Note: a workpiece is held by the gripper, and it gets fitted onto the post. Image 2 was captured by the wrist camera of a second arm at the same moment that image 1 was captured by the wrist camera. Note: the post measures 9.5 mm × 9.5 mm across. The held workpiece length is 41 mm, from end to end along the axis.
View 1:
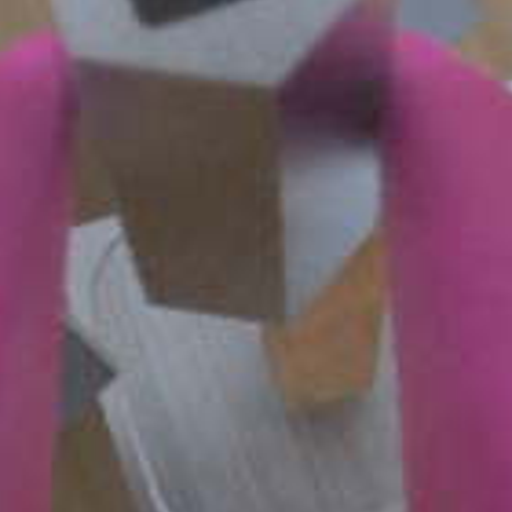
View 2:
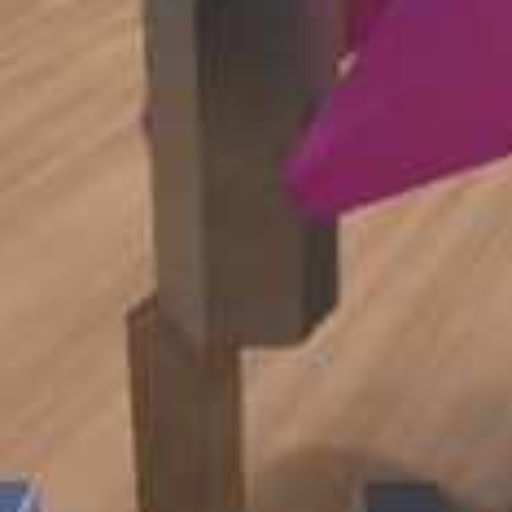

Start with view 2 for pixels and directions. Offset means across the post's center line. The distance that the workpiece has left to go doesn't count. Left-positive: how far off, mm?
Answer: -7.0 mm

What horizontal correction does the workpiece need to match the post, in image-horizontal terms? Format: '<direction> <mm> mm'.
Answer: left 7.0 mm

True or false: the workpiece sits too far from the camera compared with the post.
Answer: False

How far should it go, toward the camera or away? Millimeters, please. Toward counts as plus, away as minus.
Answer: -1.6 mm

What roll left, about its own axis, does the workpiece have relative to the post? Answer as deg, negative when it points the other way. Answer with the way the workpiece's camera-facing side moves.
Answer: -1
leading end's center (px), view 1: (239, 207)
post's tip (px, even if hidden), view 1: (319, 152)
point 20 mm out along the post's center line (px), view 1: (320, 31)
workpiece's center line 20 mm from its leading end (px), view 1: (225, 94)
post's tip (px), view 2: (183, 307)
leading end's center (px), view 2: (248, 310)
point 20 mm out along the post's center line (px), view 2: (176, 134)
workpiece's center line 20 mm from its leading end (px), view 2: (245, 137)
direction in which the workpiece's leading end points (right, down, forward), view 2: [0.01, 0.89, 0.46]
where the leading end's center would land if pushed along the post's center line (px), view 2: (248, 311)
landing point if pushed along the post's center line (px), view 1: (239, 208)
